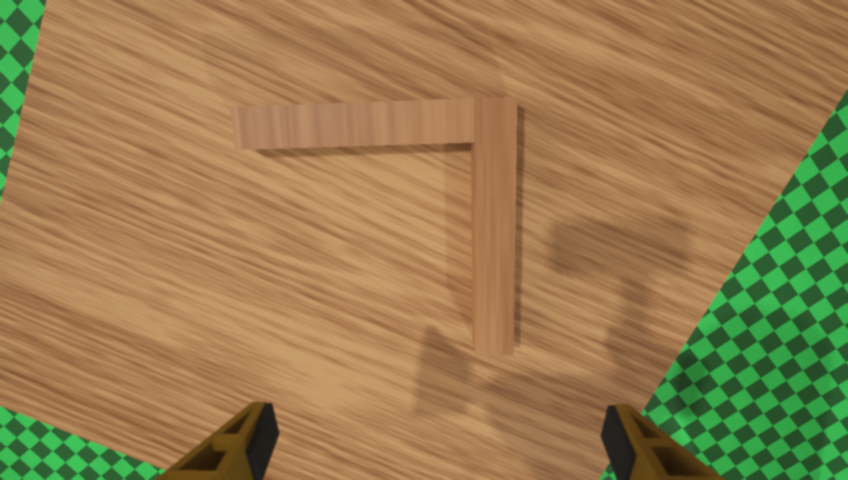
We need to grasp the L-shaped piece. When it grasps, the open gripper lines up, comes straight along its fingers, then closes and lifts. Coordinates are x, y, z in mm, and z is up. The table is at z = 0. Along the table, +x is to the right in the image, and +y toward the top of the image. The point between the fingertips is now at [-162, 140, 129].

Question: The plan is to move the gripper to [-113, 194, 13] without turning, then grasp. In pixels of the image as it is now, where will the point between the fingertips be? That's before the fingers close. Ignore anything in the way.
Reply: [536, 180]

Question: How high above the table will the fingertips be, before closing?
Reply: 13 mm

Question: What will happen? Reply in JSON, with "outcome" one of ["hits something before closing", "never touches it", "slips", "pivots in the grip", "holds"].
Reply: {"outcome": "holds"}
